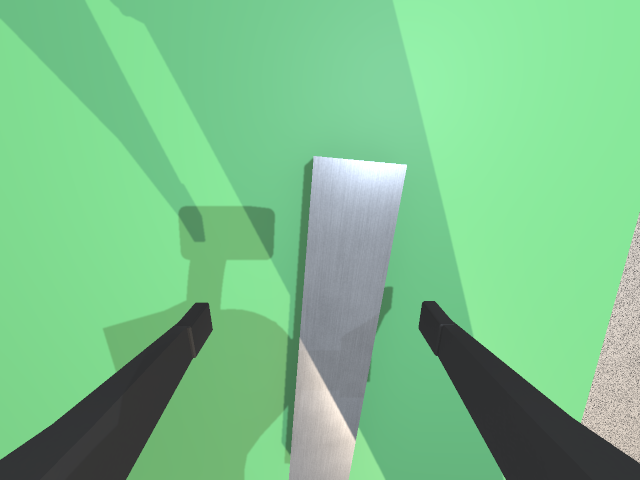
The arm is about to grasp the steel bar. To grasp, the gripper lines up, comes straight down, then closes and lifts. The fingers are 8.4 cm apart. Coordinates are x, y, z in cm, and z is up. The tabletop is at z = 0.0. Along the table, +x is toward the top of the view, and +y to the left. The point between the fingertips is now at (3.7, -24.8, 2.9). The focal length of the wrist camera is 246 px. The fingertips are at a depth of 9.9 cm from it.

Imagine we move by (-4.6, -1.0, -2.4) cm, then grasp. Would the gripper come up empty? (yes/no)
no

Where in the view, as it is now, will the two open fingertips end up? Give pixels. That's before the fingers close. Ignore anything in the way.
(258, 363) and (410, 361)

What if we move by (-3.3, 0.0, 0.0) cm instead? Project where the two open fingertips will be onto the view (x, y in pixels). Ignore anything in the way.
(221, 380) and (410, 378)
